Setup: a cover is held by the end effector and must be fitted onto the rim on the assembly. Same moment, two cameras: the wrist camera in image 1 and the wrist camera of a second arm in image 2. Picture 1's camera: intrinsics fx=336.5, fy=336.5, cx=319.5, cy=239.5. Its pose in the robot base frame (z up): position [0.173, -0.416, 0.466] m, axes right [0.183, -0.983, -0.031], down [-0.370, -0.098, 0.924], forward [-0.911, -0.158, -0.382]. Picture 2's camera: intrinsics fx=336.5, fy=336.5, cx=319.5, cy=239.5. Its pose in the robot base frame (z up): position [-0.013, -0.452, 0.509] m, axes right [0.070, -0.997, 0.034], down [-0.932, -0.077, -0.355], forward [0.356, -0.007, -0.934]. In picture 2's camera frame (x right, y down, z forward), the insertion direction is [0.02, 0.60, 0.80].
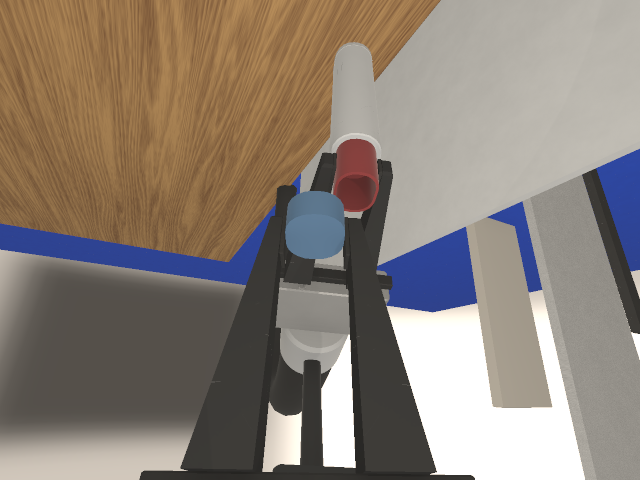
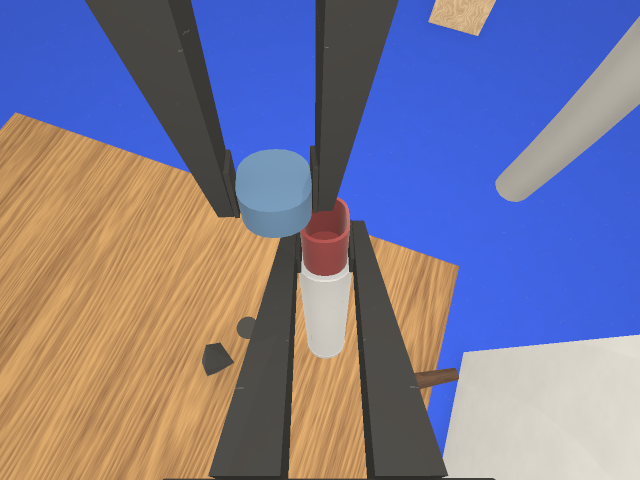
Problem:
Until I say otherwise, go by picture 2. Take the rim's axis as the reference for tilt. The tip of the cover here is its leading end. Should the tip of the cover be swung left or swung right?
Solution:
It should be swung right.
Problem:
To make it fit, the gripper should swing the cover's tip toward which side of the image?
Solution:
Right
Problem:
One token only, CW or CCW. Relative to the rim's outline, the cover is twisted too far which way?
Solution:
CCW
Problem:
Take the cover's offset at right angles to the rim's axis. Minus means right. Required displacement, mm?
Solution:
-17.6 mm
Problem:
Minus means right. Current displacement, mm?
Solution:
17.6 mm
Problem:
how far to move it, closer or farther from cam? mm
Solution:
farther, 2.9 mm
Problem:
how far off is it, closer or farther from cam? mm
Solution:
closer, 2.9 mm
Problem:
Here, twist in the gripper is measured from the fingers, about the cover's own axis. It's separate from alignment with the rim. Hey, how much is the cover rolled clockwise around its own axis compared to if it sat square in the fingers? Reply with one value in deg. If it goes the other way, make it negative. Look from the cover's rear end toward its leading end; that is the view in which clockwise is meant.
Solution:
0
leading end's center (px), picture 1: [315, 215]
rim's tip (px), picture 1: [355, 193]
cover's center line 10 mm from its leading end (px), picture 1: [315, 232]
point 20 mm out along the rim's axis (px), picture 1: [356, 226]
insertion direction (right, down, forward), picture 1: [0.05, -0.78, 0.62]
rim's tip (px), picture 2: [324, 217]
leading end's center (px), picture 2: [276, 205]
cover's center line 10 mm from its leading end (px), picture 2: [274, 185]
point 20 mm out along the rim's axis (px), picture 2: [324, 180]
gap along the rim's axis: 12.4 mm
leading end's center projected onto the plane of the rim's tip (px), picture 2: [280, 227]
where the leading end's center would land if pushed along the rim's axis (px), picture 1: [317, 195]
